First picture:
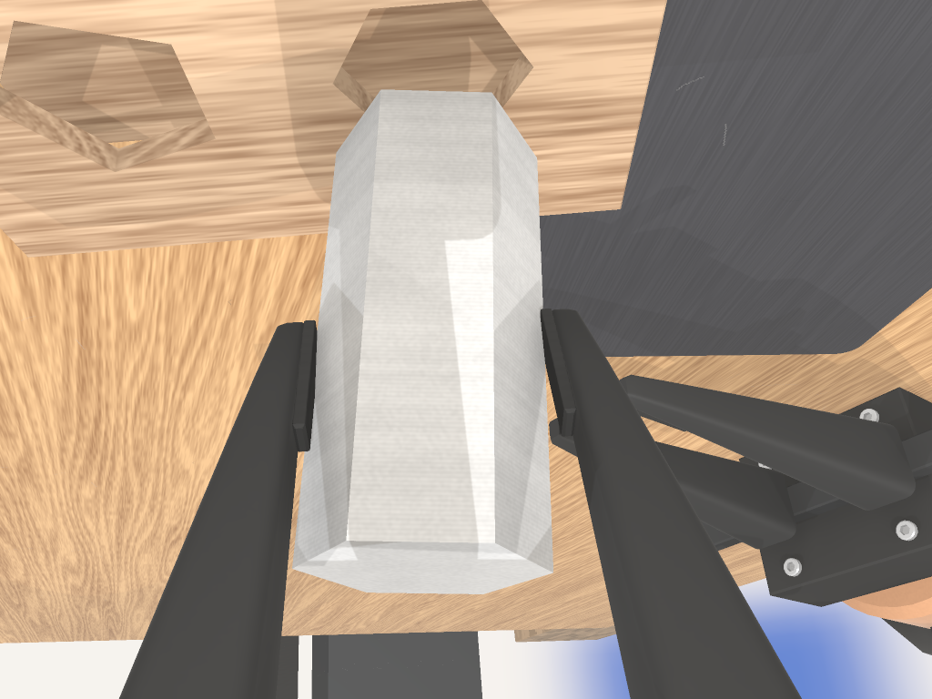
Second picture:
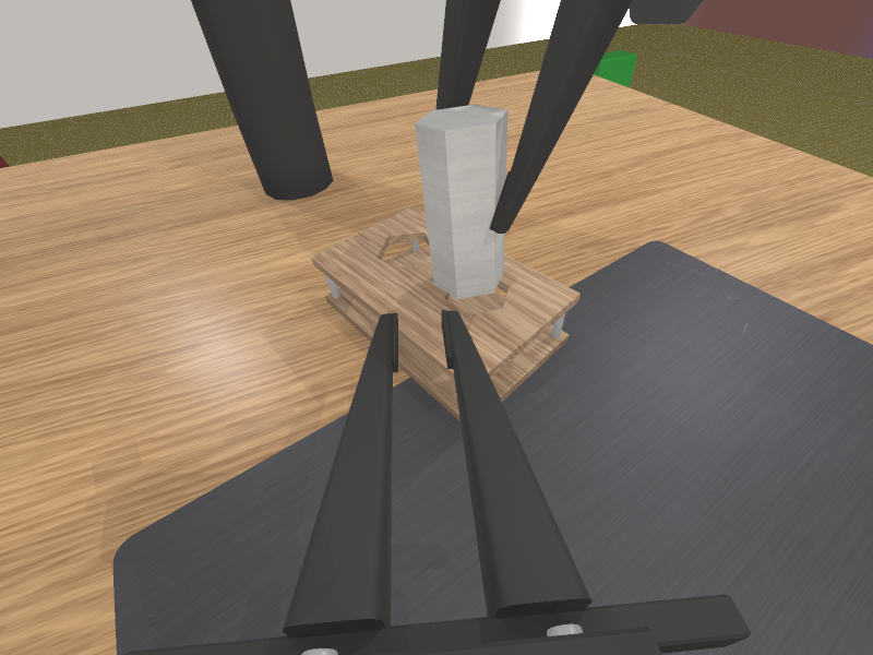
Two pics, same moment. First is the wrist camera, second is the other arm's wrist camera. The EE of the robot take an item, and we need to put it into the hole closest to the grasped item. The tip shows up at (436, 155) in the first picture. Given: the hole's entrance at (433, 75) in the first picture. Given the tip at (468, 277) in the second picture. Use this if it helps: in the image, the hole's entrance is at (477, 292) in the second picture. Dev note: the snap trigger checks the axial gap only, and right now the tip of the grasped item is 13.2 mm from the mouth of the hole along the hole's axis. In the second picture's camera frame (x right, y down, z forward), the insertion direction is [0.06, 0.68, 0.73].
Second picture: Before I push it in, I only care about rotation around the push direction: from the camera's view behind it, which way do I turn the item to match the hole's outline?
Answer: Counterclockwise

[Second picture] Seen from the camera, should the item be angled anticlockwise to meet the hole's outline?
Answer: Yes

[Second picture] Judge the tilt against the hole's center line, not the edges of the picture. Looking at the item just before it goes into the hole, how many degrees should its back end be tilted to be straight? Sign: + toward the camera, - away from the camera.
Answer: +4°

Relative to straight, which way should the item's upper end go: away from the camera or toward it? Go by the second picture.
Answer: Its upper end should go toward the camera.

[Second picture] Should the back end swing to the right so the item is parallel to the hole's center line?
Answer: Yes

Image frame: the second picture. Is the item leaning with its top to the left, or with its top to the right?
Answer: Top to the left

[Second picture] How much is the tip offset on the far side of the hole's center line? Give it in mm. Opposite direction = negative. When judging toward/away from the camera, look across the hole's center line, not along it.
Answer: -4.0
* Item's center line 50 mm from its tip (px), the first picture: (428, 412)
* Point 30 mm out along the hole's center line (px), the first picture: (442, 213)
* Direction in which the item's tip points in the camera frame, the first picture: [0.01, -0.89, 0.46]
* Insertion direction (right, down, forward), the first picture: [-0.07, -0.90, 0.44]
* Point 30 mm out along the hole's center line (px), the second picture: (478, 245)
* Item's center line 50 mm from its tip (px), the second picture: (464, 179)
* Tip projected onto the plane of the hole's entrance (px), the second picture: (468, 297)
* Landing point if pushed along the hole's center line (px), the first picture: (432, 99)
